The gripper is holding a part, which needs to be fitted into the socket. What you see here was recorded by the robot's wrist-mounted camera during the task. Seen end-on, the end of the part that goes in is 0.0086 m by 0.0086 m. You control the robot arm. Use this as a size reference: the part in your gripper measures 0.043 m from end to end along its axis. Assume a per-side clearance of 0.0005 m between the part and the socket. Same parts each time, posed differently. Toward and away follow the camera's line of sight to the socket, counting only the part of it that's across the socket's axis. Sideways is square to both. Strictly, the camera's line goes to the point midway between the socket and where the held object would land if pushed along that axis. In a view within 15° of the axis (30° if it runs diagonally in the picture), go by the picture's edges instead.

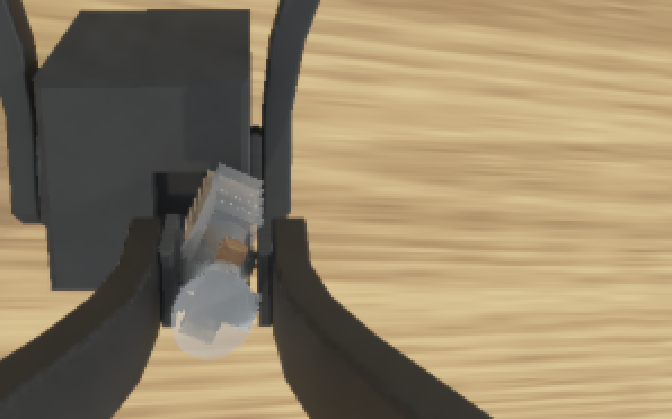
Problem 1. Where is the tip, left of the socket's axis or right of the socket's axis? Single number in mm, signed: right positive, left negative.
6.2
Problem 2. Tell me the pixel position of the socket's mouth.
(183, 200)
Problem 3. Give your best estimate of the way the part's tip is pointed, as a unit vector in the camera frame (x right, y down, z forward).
[0.01, -0.38, 0.93]

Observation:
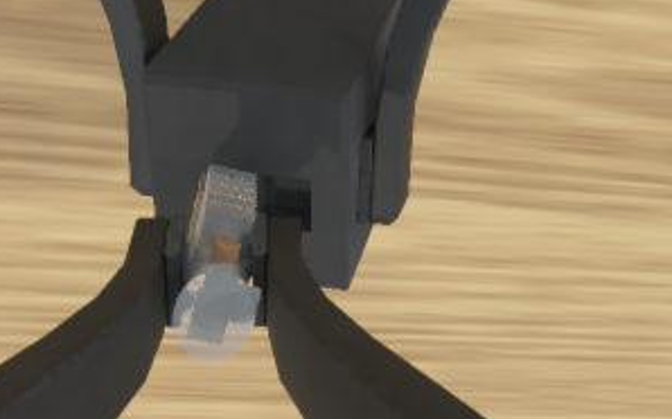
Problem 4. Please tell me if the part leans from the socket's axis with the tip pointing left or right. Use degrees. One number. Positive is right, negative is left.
-9
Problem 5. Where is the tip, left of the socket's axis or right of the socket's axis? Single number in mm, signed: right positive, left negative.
-8.1
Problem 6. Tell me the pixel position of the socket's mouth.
(281, 203)
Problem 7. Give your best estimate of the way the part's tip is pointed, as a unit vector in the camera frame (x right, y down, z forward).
[0.01, -0.38, 0.92]

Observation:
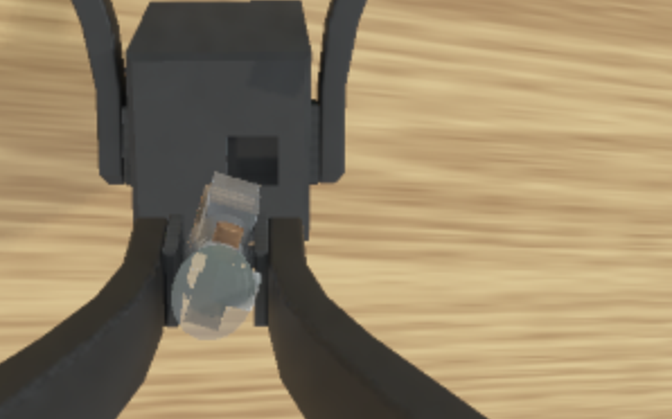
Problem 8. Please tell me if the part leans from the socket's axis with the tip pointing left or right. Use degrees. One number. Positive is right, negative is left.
1
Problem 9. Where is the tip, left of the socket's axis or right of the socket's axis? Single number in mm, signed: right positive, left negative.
-4.3
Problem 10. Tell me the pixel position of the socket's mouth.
(252, 161)
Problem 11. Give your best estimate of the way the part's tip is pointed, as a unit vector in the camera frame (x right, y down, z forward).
[0.02, -0.26, 0.96]

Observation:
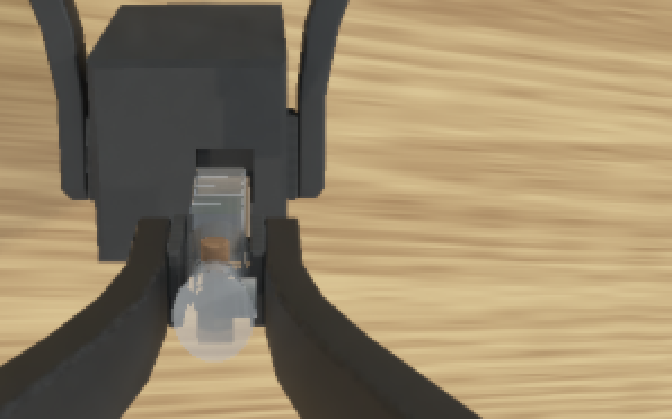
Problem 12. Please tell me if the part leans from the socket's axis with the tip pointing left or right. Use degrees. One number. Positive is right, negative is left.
0
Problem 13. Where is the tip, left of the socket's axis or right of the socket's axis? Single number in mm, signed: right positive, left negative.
0.0
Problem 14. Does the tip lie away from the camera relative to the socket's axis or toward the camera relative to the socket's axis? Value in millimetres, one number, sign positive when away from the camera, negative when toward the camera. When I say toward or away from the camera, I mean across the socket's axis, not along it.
0.0
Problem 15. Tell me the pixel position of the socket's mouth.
(224, 175)
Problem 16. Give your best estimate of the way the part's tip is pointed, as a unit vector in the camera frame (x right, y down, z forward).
[0.01, -0.38, 0.92]

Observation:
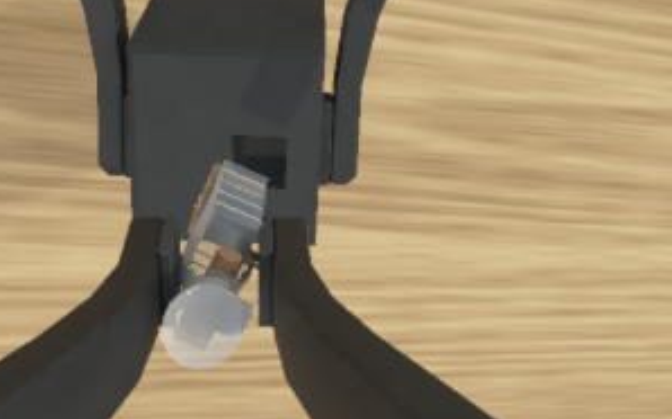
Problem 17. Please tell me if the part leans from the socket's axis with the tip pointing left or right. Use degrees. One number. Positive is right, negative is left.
1
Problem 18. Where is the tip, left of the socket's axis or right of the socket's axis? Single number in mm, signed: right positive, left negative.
-3.8
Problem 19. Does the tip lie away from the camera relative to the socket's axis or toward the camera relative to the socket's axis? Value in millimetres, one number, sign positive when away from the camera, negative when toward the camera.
-1.1
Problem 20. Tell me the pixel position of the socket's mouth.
(258, 162)
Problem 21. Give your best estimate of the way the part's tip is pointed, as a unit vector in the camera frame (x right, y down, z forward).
[0.07, -0.44, 0.90]

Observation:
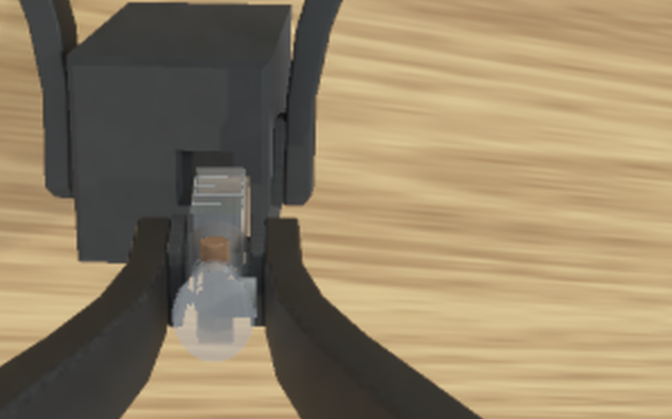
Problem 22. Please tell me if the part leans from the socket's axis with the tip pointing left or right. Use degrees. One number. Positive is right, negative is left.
-5
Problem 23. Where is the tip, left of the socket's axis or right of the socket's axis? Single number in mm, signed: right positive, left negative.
4.1
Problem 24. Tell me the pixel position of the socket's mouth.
(204, 179)
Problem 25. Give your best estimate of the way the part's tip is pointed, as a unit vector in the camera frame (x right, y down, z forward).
[0.01, -0.38, 0.92]

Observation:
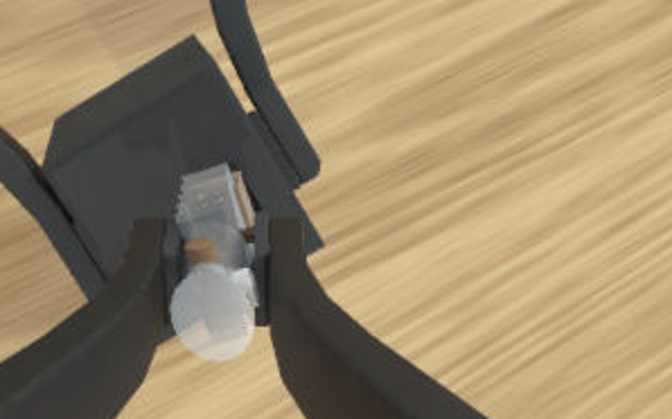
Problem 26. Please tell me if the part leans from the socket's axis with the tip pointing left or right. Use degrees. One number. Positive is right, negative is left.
7
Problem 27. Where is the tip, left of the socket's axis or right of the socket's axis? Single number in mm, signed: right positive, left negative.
-0.8
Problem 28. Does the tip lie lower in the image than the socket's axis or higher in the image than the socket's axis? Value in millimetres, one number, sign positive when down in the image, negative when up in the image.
-1.2
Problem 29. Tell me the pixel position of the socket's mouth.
(223, 200)
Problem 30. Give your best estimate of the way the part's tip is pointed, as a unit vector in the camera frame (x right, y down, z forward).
[0.01, -0.38, 0.92]

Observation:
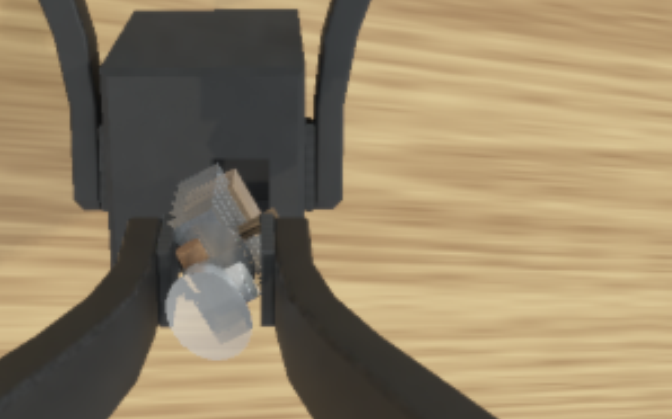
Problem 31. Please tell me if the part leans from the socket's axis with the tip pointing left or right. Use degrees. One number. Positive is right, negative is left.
1
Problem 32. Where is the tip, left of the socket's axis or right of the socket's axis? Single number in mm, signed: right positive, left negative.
-2.4
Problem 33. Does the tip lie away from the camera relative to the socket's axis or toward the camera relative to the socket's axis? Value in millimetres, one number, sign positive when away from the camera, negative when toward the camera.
-0.2
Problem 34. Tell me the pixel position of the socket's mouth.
(240, 186)
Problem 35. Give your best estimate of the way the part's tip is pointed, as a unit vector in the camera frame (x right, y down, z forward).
[0.03, -0.38, 0.92]
